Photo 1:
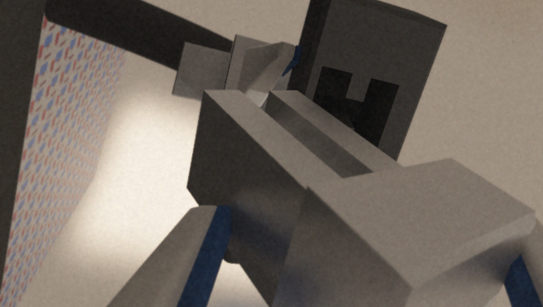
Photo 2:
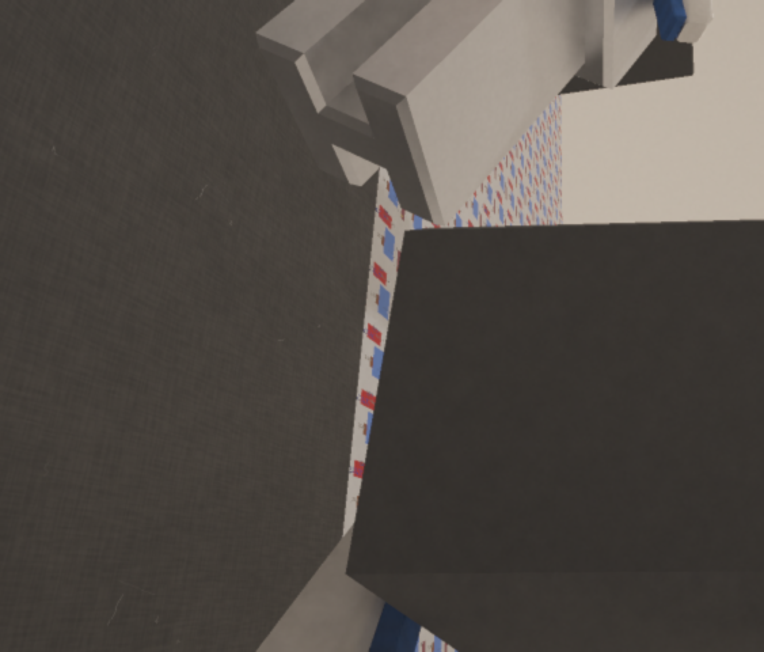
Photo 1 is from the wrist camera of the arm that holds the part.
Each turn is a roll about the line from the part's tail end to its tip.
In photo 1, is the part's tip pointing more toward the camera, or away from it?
Away
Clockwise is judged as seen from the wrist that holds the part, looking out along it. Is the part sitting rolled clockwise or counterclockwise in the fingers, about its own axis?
Clockwise
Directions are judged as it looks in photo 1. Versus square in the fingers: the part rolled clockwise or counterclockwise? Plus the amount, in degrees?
22.3 degrees clockwise
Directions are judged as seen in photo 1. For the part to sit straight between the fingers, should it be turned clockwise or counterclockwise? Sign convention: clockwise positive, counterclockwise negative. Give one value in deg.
-22.3
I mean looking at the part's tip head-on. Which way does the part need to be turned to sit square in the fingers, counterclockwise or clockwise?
Clockwise
